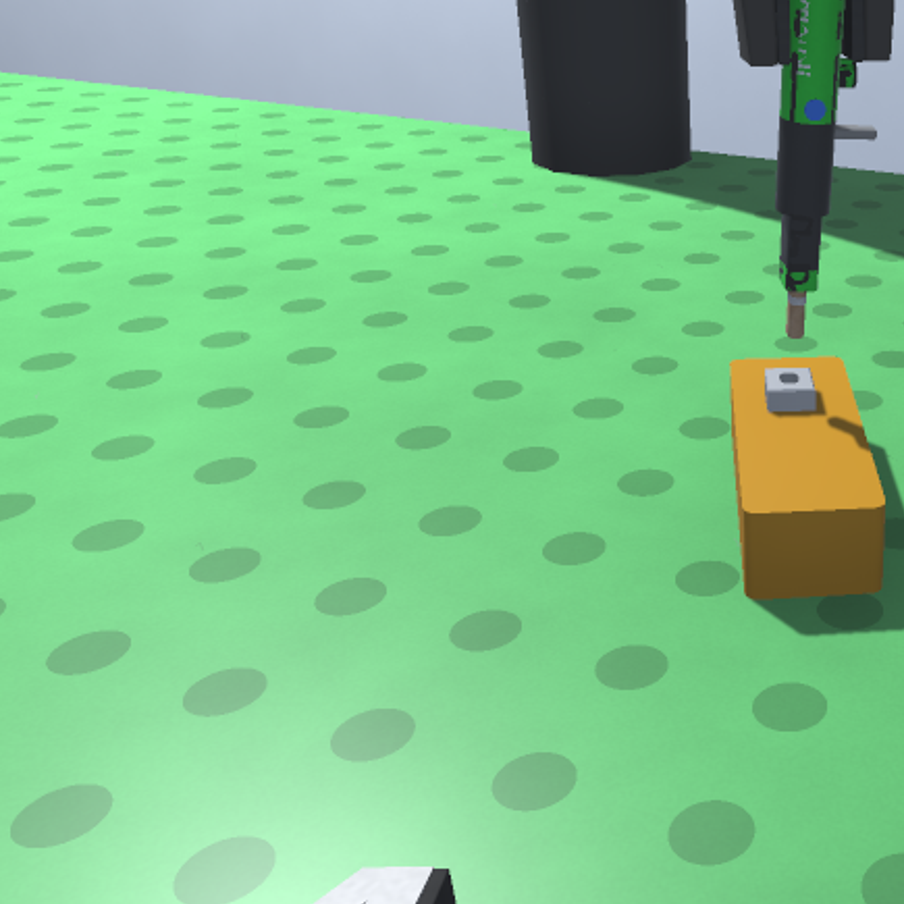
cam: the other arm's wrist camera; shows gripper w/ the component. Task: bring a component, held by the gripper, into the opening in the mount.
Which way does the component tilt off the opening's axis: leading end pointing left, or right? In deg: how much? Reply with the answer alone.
Left, 3.3 degrees

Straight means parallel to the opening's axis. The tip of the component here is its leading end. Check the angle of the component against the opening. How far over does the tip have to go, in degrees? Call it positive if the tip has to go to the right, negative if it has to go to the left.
+3.3°

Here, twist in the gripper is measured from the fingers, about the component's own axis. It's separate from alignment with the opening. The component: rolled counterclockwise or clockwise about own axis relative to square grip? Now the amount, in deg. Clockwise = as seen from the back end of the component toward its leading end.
Hard to tell from this view: probably between 6.0 degrees clockwise and 33.0 degrees counterclockwise. A closer look or another angle would help.

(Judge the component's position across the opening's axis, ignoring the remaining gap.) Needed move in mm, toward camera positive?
-2 mm

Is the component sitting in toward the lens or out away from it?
in

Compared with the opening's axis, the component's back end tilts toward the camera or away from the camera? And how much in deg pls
Toward, 1.1 degrees

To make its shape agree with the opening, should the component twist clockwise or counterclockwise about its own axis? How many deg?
Unclear from this view: probably between 31.0 degrees clockwise and 7.0 degrees counterclockwise. A closer look or another angle would help.

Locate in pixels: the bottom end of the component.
[794, 334]

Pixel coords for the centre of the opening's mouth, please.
[789, 378]

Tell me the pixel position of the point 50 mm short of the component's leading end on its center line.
[809, 91]

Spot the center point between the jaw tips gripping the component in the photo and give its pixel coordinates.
[814, 58]

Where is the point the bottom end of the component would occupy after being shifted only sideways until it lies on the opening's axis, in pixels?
[789, 330]

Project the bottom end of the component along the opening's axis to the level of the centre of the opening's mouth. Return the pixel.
[794, 382]
